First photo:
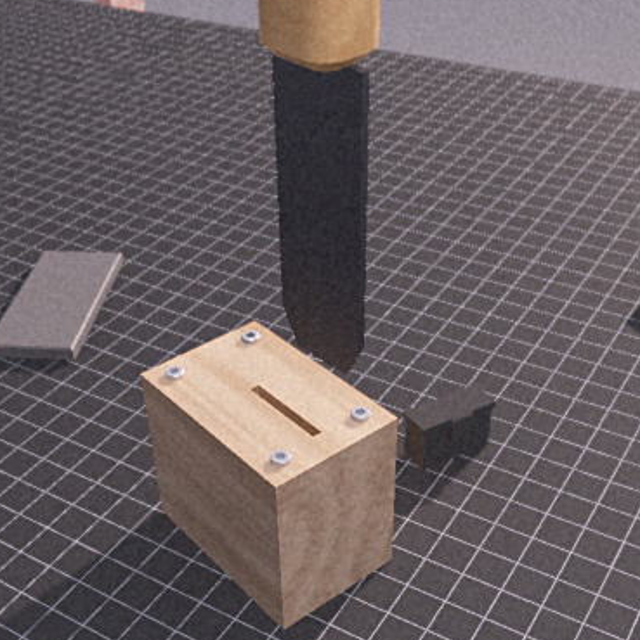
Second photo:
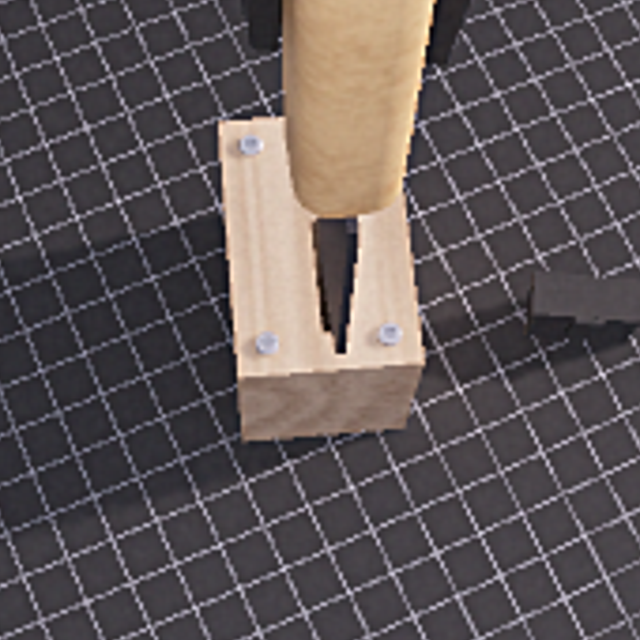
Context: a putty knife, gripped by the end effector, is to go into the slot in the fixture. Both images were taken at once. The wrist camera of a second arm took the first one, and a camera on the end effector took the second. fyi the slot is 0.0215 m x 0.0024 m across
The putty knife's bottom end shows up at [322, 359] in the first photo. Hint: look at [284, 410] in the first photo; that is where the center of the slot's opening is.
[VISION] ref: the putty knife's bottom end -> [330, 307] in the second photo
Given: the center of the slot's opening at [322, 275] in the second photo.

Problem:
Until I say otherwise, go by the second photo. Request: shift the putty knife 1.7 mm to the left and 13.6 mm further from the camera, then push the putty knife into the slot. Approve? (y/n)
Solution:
No. Turn the putty knife 3 degrees clockwise, as seen from its upper end. Then make that move, and guide it straight in.
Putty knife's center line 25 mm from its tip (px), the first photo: [321, 244]
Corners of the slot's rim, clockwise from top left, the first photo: [249, 389], [258, 384], [322, 432], [313, 437]
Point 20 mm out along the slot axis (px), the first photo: [281, 331]
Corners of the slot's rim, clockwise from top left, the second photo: [310, 219], [323, 218], [335, 332], [321, 333]
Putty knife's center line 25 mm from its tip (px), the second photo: [334, 252]
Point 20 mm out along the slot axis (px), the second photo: [326, 231]
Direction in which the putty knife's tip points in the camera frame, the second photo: [-0.03, 0.35, 0.94]
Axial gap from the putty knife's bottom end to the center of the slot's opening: 21.1 mm
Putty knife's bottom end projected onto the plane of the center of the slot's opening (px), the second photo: [325, 349]
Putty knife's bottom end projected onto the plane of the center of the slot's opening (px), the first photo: [323, 443]
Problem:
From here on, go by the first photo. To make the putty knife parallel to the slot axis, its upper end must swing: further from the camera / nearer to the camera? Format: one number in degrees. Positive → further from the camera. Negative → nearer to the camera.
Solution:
1
